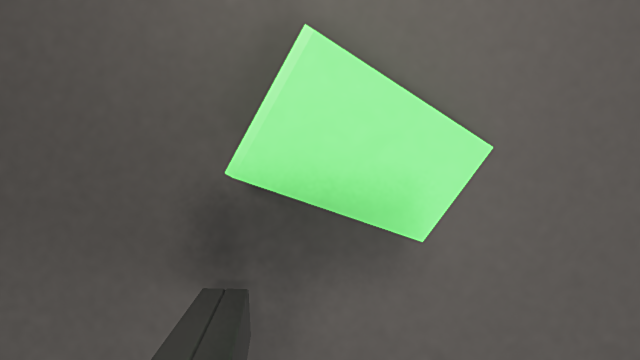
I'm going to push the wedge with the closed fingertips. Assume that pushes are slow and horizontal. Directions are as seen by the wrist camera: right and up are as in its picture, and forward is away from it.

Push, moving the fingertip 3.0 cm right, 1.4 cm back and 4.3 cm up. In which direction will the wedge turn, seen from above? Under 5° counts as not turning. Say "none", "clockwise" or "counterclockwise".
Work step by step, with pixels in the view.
The push goes from (228, 309) to (333, 158).
In the view, it goes mostly up.
The center of mass is at (348, 136).
The push's line passes through the center of mass.
Pushing up, through the center of mass, slides it with almost no turn.
Answer: none

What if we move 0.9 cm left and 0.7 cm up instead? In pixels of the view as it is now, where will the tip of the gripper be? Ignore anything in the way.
(197, 286)
